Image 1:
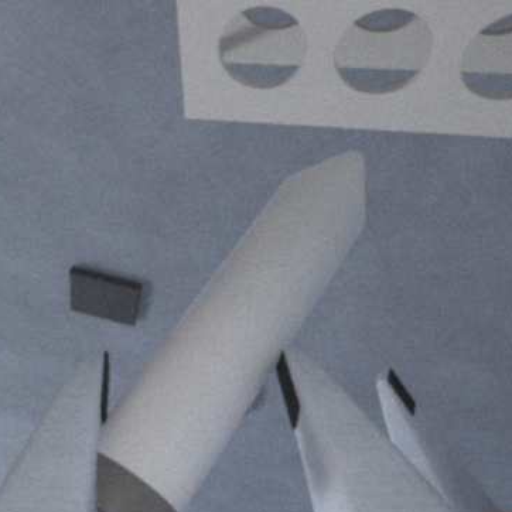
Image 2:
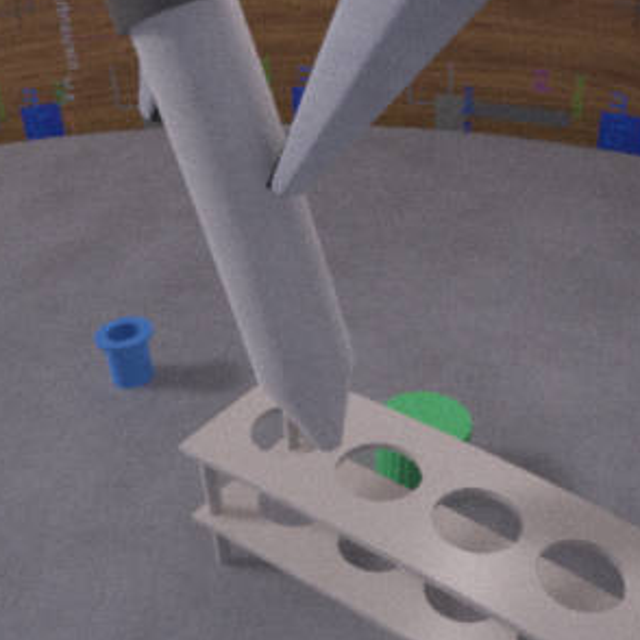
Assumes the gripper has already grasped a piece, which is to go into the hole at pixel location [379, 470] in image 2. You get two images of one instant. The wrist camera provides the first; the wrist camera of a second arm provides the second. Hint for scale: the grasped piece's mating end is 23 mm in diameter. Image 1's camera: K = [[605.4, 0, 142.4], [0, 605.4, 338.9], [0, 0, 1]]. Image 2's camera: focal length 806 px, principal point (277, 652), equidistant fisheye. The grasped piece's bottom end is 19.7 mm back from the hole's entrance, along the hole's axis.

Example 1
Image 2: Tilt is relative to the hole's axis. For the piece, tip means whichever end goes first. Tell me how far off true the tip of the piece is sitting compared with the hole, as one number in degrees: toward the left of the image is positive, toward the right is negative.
-15°
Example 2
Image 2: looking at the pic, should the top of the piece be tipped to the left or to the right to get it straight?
right
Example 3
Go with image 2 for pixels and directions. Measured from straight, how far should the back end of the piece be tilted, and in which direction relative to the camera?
14°, toward the camera
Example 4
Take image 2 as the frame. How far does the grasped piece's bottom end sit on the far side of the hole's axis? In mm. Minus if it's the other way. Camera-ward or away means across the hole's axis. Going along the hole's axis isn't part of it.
-13.0
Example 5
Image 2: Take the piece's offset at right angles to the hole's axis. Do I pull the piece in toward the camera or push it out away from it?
Push it out away from the camera, 13.0 mm.
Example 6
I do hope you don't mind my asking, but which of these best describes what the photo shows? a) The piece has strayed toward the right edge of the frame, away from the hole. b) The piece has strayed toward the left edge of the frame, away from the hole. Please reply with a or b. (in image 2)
b
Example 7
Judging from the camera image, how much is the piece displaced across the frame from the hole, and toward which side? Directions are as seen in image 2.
12.7 mm toward the left
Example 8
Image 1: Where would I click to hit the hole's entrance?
(382, 54)
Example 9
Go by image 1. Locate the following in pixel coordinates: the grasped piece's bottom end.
(354, 159)
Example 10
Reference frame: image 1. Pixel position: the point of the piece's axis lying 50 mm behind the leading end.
(266, 286)
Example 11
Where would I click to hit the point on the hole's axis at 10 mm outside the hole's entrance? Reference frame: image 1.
(380, 78)
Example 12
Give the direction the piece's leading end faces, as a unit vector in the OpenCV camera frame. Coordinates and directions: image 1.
[0.56, -0.72, 0.42]
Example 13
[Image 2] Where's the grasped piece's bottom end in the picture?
(330, 446)
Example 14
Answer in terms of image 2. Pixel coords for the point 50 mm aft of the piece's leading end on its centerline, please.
(268, 255)
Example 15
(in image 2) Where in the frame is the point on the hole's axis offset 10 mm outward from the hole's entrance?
(380, 443)
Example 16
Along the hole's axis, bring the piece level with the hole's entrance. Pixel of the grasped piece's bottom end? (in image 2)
(331, 503)
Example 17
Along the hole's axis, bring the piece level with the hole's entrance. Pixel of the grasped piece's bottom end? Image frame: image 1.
(358, 111)
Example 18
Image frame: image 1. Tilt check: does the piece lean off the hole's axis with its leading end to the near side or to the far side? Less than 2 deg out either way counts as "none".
far side
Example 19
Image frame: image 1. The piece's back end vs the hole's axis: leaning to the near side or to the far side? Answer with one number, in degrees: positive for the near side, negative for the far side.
5
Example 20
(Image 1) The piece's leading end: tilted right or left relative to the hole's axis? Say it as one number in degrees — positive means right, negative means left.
19
